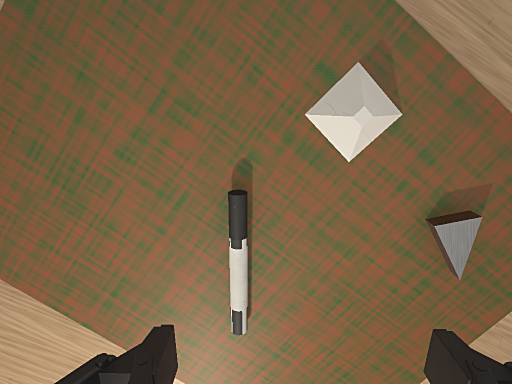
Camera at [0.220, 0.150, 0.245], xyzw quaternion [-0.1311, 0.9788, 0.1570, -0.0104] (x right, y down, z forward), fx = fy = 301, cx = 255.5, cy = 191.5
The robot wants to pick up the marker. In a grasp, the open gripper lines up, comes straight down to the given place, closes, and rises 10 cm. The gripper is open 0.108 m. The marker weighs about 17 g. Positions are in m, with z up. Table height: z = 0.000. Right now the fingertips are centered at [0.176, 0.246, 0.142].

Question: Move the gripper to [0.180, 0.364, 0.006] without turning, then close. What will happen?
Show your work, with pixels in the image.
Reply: Open fingertips: [188, 326] and [298, 327]
Their height above the table: 0.006 m
Way in: clear.
The fingers overlap it by 0.010 m from their tips.
Width at the pads: 0.016 m
Once gripped, the pads press on it head-on.
Weight: about 17 g
Center of mass: [238, 265], 0.067 m horizontally from the middle of where it's gripped
The pads can hold that.
Answer: It's held firmly, and lifts cleanly.

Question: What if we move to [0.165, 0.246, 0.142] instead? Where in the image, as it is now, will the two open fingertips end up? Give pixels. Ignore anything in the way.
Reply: [199, 350] and [449, 355]
